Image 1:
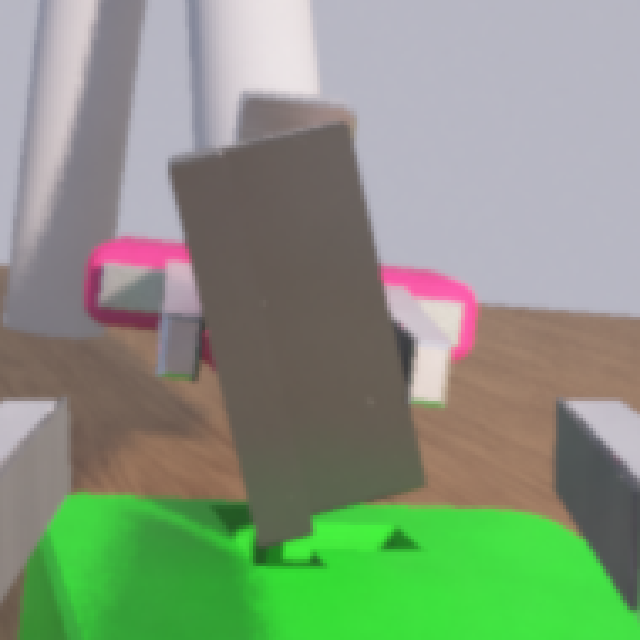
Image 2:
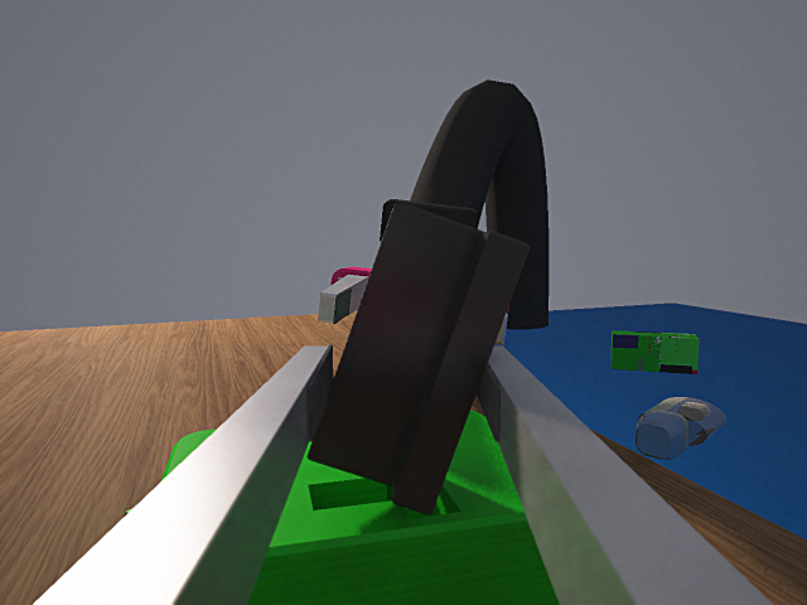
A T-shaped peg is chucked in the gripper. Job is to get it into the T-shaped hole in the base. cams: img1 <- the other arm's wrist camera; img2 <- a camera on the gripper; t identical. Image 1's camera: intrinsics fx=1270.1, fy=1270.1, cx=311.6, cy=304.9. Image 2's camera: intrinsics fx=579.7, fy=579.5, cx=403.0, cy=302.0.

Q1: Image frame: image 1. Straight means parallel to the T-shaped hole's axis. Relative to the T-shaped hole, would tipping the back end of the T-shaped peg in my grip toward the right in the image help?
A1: Yes
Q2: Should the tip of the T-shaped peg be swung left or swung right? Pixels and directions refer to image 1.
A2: It should be swung left.
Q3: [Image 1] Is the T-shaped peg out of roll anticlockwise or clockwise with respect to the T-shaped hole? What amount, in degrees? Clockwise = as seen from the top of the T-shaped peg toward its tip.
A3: Clockwise, 12 degrees
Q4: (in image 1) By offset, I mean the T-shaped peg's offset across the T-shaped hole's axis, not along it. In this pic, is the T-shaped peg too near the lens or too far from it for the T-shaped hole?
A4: Too far
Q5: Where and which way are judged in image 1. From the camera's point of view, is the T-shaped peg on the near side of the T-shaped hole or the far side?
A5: The far side.
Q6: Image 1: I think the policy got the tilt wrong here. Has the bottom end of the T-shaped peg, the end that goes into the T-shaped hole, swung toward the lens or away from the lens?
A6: away
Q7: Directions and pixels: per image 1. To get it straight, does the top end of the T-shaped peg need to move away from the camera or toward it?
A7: Away
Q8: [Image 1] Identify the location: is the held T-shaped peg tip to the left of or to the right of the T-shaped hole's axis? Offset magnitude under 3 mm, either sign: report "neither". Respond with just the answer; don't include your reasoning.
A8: neither
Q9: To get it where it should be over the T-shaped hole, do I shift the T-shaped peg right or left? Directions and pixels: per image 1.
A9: left
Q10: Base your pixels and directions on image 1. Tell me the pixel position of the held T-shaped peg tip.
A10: [338, 500]
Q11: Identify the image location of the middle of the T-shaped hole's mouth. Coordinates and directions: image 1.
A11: [322, 535]
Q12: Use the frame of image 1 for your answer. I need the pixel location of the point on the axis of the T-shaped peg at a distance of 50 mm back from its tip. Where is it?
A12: [283, 259]
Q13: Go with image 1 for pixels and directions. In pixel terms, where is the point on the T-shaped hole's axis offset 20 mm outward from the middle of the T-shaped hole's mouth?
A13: [335, 438]
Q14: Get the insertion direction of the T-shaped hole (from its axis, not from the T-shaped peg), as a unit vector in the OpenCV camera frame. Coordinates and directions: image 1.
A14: [-0.12, 0.99, 0.11]
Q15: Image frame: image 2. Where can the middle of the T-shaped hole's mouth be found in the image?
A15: [376, 489]
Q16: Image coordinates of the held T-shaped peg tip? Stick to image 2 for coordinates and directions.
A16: [366, 470]
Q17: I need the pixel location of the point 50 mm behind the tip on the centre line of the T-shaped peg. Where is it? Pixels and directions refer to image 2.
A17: [426, 304]
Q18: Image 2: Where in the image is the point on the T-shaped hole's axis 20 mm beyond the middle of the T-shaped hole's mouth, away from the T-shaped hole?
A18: [375, 422]
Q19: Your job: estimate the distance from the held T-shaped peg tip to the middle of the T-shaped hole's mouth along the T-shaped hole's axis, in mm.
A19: 7 mm
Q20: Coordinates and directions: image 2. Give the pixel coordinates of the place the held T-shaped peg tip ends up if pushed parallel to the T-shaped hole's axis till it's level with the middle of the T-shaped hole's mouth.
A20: [367, 493]
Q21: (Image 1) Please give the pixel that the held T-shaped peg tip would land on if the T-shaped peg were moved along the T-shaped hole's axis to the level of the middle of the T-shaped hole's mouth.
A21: [334, 532]
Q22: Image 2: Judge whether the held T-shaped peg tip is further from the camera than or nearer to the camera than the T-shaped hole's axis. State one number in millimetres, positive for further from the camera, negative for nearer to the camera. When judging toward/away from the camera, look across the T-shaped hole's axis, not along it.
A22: -3
